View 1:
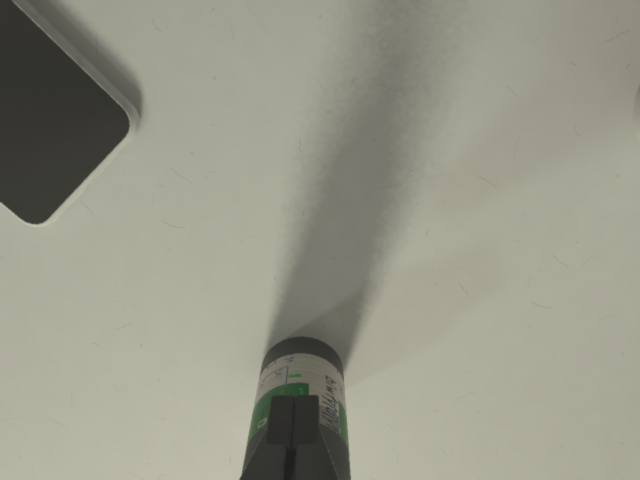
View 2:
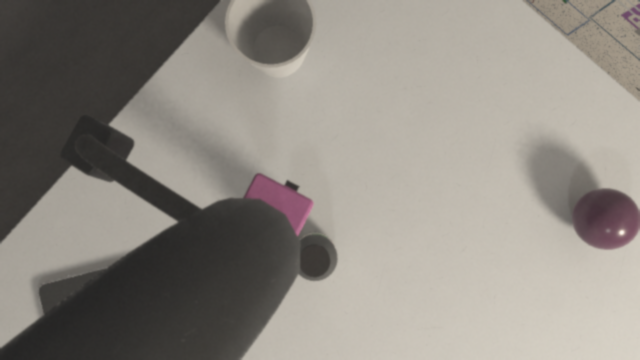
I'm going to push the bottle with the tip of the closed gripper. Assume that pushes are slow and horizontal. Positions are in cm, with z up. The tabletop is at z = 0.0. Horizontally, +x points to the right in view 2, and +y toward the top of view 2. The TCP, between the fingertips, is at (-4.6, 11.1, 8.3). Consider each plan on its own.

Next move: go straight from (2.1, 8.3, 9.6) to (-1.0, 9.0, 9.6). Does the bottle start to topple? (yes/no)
yes

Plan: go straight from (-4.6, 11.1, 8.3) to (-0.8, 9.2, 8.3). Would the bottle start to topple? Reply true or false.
true
